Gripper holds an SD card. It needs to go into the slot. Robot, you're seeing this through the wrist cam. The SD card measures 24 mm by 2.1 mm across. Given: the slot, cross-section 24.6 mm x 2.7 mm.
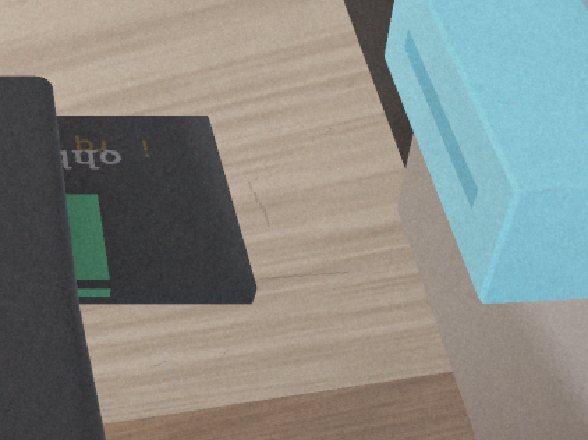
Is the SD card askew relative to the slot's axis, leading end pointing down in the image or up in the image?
down
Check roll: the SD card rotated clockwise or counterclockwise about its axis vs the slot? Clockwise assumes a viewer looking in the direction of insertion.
counterclockwise
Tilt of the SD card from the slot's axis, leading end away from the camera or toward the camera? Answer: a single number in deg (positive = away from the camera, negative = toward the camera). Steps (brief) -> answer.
If it were straight, the SD card would be seen about 84° from end-on
It's seen about 75° from end-on
Its rear end leans 84 - 75 = 9° toward the camera, so its leading end points away from the camera
Final answer: 9
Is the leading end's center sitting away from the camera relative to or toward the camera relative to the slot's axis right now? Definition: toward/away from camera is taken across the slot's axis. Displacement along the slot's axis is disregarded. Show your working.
Leading end at [229, 202], slot at [437, 112]
Gap along the axis ≈ 21.9 mm
Pushed straight in, it lands at [466, 187]
Its miss has a component of 23.5 px toward the camera
Scale that way ≈ 3.46 px/mm
Offset = 23.5 / 3.46 = 6.8 mm
Final answer: toward
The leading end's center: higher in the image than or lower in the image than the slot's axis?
lower
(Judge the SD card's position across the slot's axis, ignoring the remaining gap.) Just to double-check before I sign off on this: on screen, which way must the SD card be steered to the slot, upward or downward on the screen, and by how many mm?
Upward, 7.5 mm
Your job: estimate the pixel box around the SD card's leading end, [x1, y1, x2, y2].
[205, 115, 258, 304]
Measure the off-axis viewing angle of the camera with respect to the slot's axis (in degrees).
73 degrees
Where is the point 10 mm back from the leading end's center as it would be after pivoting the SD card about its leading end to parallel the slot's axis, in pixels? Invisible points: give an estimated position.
[126, 208]
